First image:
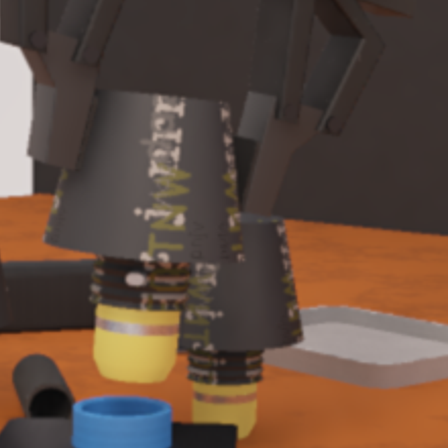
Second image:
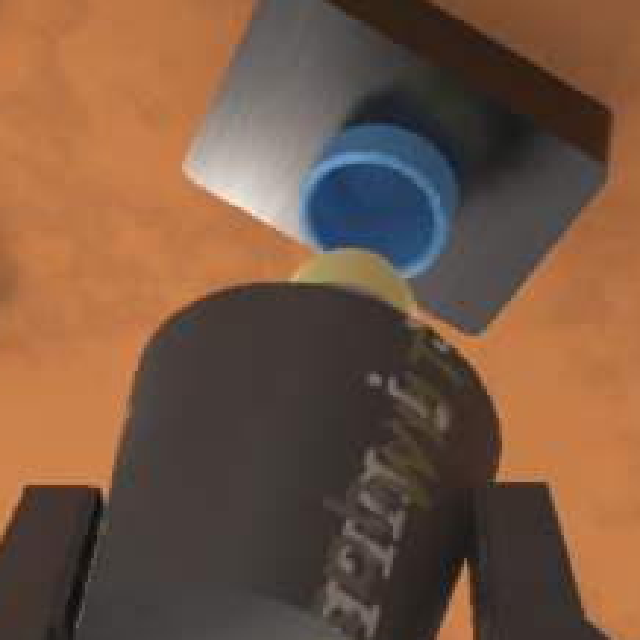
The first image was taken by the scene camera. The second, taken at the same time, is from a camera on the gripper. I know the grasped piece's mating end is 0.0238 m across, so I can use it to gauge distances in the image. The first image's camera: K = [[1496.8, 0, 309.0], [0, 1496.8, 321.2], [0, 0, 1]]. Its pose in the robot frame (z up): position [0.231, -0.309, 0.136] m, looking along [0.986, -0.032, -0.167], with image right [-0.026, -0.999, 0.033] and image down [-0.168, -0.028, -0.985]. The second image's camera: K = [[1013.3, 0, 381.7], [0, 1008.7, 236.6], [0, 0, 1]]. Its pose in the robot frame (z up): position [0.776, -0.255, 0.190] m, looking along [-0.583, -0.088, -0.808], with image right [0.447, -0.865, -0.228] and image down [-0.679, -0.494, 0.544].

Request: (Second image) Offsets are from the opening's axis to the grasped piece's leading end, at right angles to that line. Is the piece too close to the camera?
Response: No.

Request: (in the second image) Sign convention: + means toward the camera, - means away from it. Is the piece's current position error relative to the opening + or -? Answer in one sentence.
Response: The error is -.

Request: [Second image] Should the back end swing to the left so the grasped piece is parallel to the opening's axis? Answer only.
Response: yes

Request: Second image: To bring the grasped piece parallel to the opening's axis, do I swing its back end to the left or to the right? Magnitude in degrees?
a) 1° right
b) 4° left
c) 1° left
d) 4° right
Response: b
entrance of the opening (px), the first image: x=122, y=406
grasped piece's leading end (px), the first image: x=132, y=376
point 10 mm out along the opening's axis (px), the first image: x=123, y=373
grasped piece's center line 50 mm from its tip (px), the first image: x=147, y=204
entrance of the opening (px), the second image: x=370, y=220
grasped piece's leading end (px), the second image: x=355, y=289
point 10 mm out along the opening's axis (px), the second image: x=357, y=249
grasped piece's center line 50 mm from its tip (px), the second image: x=294, y=495
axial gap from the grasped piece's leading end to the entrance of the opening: 0.0108 m
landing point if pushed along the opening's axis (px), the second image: x=369, y=256
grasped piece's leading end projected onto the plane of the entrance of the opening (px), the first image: x=132, y=412
